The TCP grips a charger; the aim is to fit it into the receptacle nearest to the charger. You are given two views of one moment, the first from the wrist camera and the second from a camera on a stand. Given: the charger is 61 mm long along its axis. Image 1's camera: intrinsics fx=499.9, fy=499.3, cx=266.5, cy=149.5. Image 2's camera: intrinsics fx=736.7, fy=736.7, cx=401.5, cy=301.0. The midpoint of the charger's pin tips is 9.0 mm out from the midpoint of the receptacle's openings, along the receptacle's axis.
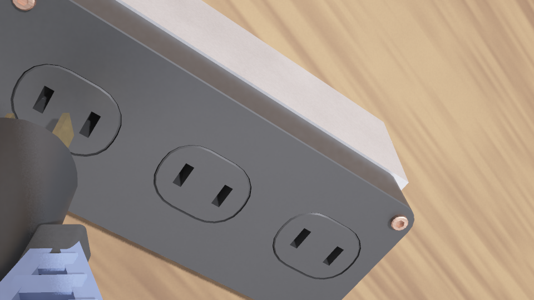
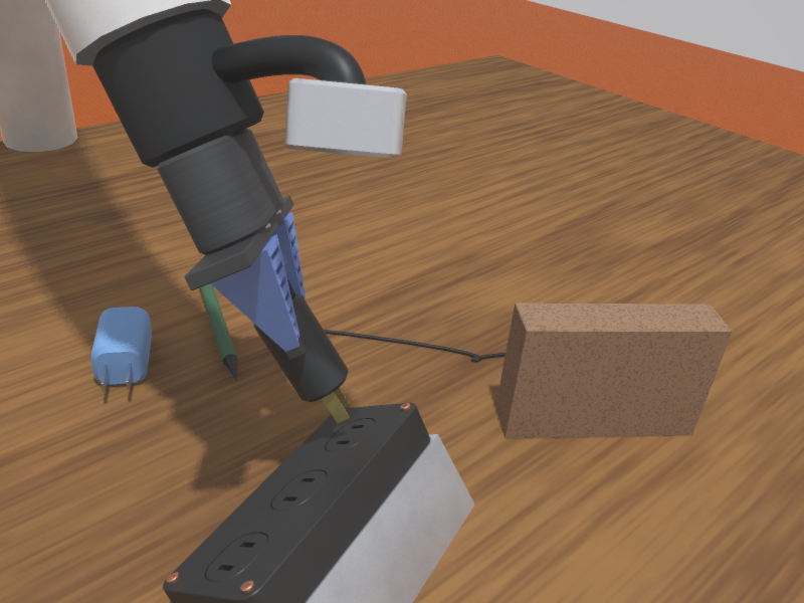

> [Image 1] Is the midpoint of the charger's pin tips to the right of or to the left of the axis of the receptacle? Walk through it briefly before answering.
Tip at x=41, y=123, receptacle at x=67, y=112
Gap along the axis ≈ 9.0 mm
Pushed straight in, it lands at x=54, y=109
Its miss has a component of 12.2 px left
Scale that way ≈ 3.96 px/mm
Offset = 12.2 / 3.96 = 3.1 mm
So: left
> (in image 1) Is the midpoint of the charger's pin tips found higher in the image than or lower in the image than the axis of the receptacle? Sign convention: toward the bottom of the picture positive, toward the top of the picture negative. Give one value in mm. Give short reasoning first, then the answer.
Tip at x=41, y=123, receptacle at x=67, y=112
Gap along the axis ≈ 9.0 mm
Pushed straight in, it lands at x=54, y=109
Its miss has a component of 3.8 px toward the top of the picture
Scale that way ≈ 3.66 px/mm
Offset = 3.8 / 3.66 = 1.0 mm
So: -1.0
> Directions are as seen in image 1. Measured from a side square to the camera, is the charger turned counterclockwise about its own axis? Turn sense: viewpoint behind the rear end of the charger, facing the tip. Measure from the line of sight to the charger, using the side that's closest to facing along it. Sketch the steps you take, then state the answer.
Across its tip, its midline runs from x=11, y=123 to x=72, y=123
Square to the camera, that would run from x=12, y=108 to x=69, y=137
So it's rolled about 35° counterclockwise
So: yes
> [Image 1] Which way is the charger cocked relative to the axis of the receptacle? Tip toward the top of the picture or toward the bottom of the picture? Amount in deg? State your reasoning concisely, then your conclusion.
Tip at x=41, y=123
20 mm back along its center line: x=12, y=173
If it were straight, that would be at x=8, y=164
The difference has a component of 10.2 px toward the bottom of the picture
At about 4.37 px/mm, that's 10.2 / 4.37 = 2.3 mm
Its rear end leans asin(2.3 / 20) = 7° that way, so its tip points toward the top of the picture
So: 7° up
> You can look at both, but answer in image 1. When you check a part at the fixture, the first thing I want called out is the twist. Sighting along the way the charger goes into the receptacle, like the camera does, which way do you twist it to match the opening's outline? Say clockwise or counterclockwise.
clockwise
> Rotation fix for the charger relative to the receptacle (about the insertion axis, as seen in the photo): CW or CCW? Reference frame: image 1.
CW
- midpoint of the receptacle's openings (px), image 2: x=350, y=434
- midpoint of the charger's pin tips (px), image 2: x=344, y=414
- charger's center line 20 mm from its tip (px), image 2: x=322, y=380
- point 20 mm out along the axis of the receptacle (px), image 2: x=333, y=398
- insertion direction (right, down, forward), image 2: [0.38, 0.88, 0.27]
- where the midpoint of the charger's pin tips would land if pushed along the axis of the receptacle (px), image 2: x=352, y=430
